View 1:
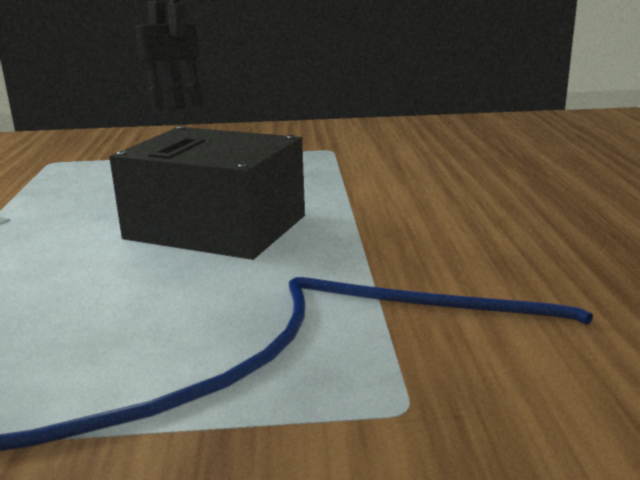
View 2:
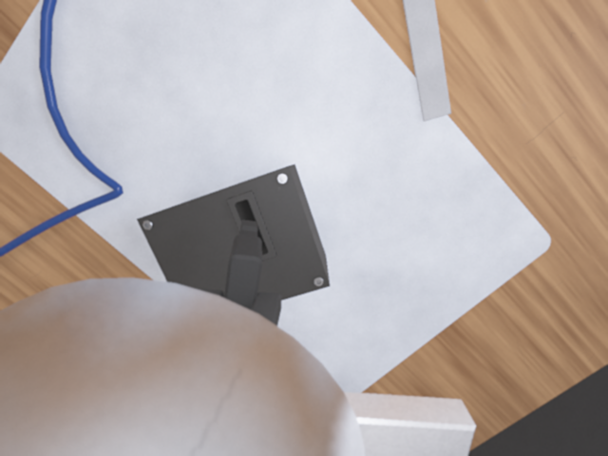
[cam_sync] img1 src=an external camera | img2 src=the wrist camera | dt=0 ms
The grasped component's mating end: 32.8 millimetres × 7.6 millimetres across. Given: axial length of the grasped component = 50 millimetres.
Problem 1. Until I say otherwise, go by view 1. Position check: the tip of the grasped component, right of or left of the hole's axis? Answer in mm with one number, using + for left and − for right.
-3.0
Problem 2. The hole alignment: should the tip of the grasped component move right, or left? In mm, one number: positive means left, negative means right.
3.0
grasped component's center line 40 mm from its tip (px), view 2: (241, 291)
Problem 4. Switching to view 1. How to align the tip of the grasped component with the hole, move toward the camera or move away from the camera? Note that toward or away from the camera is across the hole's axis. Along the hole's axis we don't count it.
toward
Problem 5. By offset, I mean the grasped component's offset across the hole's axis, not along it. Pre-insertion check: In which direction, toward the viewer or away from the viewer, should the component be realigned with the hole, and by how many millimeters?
Toward the viewer, 4.0 mm
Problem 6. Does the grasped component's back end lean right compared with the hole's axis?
no
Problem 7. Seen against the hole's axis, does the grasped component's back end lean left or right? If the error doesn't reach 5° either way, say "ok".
ok
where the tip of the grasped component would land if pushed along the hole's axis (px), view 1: (182, 143)
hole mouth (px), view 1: (177, 145)
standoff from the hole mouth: 21.8 mm
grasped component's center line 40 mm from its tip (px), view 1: (168, 41)
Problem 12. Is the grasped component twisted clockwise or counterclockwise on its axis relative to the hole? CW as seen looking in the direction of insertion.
clockwise
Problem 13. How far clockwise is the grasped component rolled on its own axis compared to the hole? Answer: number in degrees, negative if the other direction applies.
30
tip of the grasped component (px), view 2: (245, 248)
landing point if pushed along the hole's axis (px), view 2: (254, 236)
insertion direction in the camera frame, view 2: [0.03, -0.24, 0.97]
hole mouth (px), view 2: (251, 228)
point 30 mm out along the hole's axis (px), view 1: (171, 97)
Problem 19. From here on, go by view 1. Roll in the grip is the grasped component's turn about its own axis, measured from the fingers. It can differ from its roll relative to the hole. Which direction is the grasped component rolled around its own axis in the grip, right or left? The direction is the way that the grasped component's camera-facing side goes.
left
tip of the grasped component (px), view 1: (178, 108)
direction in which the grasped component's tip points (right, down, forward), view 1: [0.11, 0.97, 0.21]
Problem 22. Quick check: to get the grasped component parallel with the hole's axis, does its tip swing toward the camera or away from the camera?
away
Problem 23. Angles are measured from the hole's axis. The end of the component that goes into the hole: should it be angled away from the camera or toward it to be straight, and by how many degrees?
Away from the camera, 11°
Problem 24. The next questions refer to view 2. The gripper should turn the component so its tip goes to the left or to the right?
So the tip goes to the right.
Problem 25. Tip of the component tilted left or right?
Left
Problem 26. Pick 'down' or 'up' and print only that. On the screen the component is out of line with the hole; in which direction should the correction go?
up
